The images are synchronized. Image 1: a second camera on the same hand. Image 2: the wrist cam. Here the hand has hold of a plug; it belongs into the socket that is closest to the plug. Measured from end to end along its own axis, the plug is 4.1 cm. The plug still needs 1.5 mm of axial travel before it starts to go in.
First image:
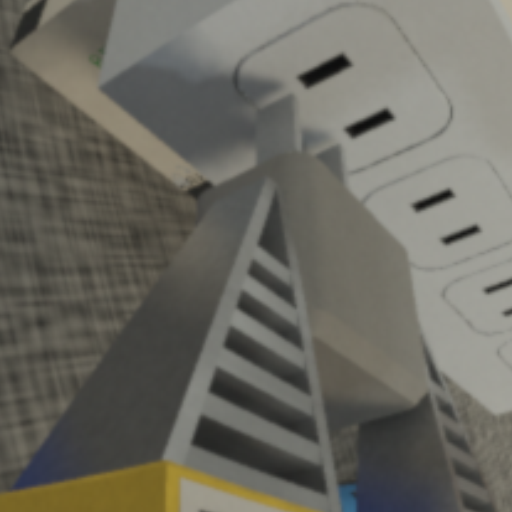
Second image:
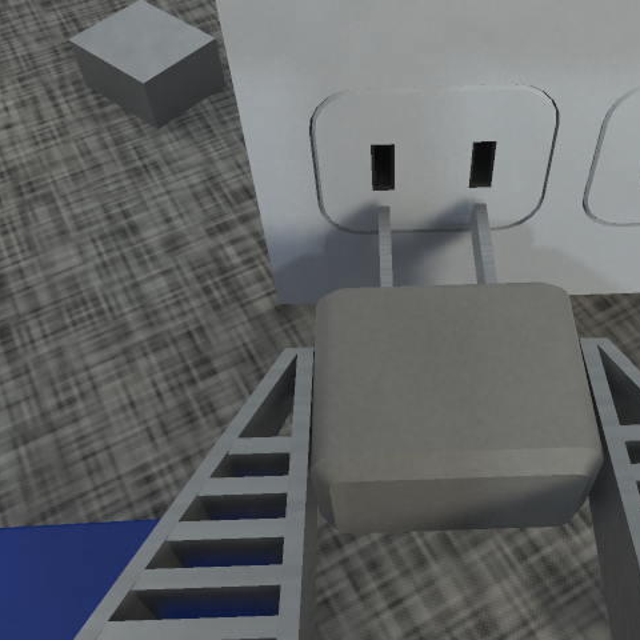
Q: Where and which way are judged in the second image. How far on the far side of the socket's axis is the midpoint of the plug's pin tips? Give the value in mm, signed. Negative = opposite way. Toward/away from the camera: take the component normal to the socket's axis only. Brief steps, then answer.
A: The second image: leading end at (431, 219), socket at (432, 166)
The first image: leading end at (301, 128), socket at (347, 98)
Let g be the gap along the axis, d the offset away from the second image's camera, and s the offset to the right in the second image
s ≈ -0.8 mm
In the second image it looks 6.9 mm out along the axis: 0.67 g + 0.74 d = 6.9
In the first image it looks -7.4 mm across the axis (right is positive): -0.87 d + 0.5 s = -7.4
Solving: g = 1.4 mm, d = 8.0 mm
Final answer: 8.0

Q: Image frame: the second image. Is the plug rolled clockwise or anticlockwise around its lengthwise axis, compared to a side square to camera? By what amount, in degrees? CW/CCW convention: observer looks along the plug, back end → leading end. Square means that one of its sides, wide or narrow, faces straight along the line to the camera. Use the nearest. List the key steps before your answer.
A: Across its leading end, its midline runs from (378, 221) to (483, 217)
Square to the camera, that would run from (379, 224) to (483, 214)
So it's rolled about 5° clockwise
Final answer: clockwise, 5 degrees

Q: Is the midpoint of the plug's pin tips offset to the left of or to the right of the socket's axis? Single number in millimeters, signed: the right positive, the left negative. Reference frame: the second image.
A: -0.8

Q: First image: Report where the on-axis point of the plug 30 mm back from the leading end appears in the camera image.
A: (314, 307)

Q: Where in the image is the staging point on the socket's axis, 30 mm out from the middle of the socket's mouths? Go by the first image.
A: (371, 274)

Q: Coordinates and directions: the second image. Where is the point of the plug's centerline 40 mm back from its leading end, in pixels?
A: (455, 497)

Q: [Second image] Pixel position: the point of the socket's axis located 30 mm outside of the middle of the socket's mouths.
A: (450, 362)

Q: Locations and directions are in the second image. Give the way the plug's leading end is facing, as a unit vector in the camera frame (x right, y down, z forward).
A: [-0.03, -0.80, 0.60]

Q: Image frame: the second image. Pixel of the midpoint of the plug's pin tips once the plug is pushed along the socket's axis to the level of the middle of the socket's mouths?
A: (430, 211)

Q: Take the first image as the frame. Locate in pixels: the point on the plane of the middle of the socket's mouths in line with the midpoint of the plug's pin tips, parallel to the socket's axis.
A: (300, 121)

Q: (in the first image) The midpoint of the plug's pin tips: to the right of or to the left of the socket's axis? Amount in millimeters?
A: left, 7.2 mm

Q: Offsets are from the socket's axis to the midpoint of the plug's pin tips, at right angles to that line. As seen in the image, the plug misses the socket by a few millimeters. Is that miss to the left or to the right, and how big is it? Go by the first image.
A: To the left, 7.2 mm
